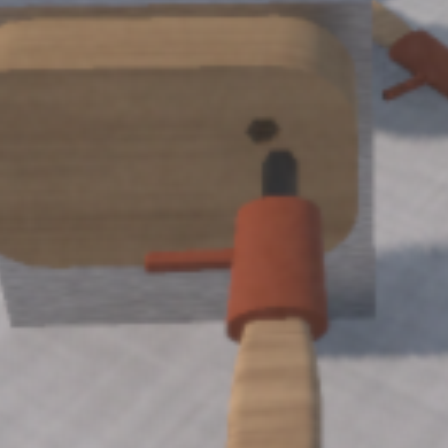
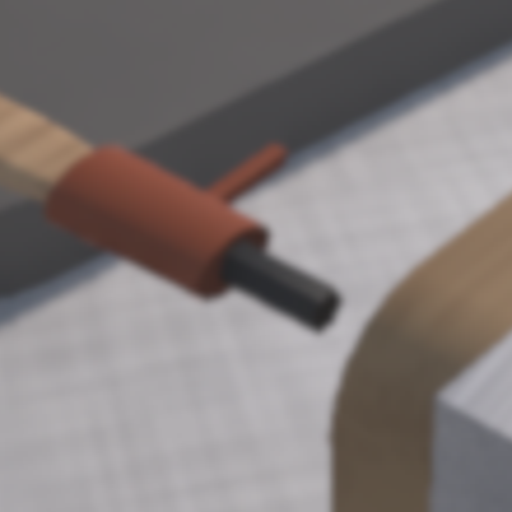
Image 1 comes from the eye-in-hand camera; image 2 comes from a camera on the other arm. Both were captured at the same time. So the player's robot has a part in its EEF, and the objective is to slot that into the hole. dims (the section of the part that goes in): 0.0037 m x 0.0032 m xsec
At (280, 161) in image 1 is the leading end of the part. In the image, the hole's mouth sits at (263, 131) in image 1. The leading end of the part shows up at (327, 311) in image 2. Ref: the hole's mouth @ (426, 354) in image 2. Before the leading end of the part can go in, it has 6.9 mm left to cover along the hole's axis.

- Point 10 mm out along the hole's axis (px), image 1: (258, 191)
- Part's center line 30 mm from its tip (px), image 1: (276, 381)
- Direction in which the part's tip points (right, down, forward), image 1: [-0.08, -0.56, 0.83]
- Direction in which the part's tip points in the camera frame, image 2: [0.73, 0.41, -0.55]
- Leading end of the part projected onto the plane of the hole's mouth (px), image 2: (406, 354)
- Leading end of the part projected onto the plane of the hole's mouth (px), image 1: (283, 120)
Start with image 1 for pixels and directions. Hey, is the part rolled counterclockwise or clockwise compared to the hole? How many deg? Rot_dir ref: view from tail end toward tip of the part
Unclear from this view: somewhere between 21° clockwise and 9° counterclockwise. A closer look or another angle would help.
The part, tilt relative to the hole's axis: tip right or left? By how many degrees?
Left, 2°
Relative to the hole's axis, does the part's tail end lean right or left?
Right
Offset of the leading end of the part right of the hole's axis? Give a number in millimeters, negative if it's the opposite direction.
2.0
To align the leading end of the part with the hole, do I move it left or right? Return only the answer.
Left
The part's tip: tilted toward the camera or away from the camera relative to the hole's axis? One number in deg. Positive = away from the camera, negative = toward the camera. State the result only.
1
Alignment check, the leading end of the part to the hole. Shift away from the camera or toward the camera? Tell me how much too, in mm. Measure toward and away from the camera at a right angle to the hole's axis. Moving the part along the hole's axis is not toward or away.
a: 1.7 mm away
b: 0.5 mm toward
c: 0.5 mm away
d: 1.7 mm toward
a
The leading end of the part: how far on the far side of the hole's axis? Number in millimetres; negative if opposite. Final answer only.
-1.7
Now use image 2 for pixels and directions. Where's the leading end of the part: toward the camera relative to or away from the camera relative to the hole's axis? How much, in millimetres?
Toward, 2.5 mm
